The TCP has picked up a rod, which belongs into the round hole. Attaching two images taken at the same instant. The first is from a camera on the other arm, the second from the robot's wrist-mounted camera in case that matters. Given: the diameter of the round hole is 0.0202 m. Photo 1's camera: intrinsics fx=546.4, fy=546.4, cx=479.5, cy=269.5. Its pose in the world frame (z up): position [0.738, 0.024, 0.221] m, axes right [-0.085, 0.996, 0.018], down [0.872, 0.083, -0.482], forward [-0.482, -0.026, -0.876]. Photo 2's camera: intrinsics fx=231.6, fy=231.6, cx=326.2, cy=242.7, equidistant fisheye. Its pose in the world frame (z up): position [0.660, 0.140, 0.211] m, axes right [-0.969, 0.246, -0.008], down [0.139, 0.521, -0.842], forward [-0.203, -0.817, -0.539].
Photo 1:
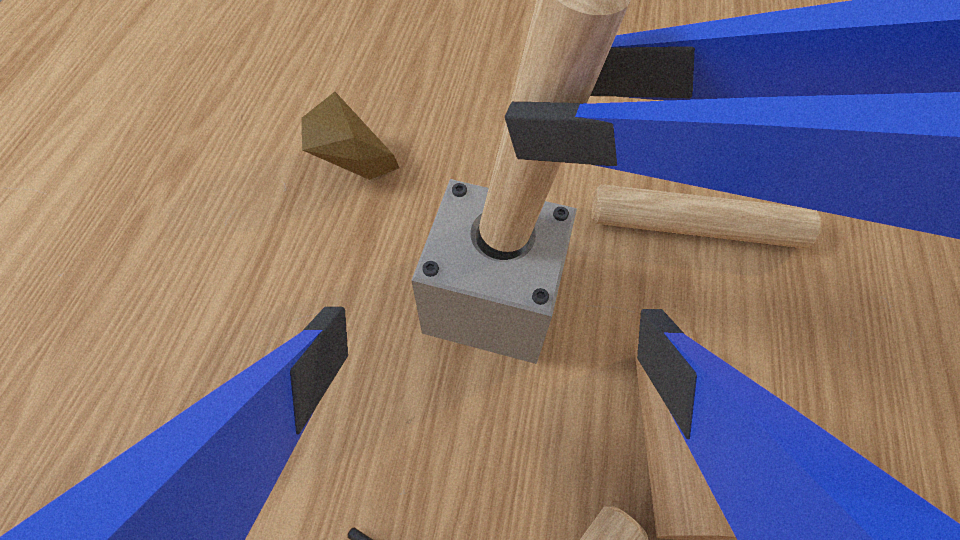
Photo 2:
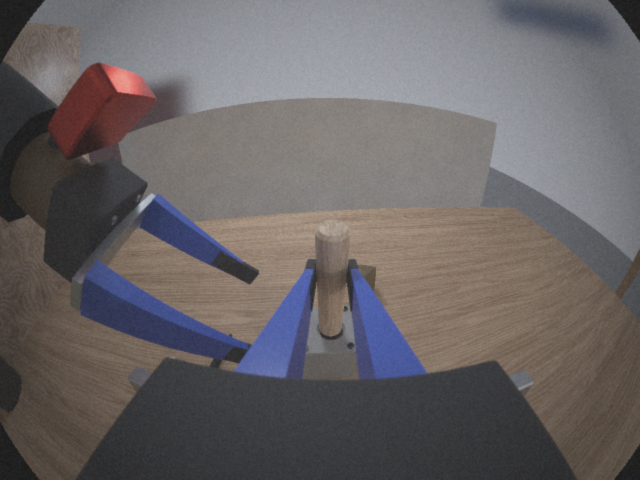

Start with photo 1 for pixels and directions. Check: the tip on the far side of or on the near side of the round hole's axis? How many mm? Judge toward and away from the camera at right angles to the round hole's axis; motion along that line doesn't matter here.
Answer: 0.5 mm to the near side
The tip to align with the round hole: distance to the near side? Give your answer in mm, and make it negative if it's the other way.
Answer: -0.5
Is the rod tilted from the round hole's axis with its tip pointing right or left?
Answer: left
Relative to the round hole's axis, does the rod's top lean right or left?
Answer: right
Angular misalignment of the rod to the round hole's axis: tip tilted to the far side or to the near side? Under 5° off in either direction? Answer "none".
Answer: none
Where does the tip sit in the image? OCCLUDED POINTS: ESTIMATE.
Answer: (504, 231)
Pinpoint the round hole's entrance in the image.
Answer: (503, 233)
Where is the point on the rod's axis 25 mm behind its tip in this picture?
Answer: (517, 192)
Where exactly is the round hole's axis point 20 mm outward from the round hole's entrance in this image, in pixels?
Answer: (506, 201)
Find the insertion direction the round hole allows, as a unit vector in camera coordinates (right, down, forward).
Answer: [-0.02, 0.48, 0.88]
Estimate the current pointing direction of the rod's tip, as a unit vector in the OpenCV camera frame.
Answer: [-0.13, 0.45, 0.88]
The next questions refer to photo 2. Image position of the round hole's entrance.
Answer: (330, 328)
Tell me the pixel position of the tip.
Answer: (330, 327)
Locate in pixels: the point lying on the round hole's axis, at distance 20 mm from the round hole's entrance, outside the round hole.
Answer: (331, 313)
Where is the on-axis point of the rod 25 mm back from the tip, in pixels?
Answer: (330, 311)
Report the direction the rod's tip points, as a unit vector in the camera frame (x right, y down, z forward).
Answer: [0.00, 0.77, 0.64]
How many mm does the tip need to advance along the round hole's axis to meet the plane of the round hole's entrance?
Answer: 2.1 mm
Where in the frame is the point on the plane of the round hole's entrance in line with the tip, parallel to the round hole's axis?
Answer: (330, 329)
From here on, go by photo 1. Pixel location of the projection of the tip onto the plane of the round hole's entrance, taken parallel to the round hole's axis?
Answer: (503, 235)
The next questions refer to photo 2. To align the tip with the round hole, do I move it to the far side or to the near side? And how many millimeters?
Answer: 0.4 mm to the far side
